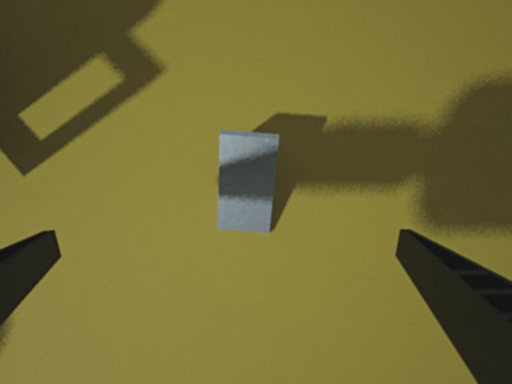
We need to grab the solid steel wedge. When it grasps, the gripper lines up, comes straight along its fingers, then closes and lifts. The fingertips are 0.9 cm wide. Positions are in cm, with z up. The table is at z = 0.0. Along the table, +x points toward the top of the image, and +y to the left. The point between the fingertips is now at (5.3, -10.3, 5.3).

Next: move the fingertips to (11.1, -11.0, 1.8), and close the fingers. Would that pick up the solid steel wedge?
No.
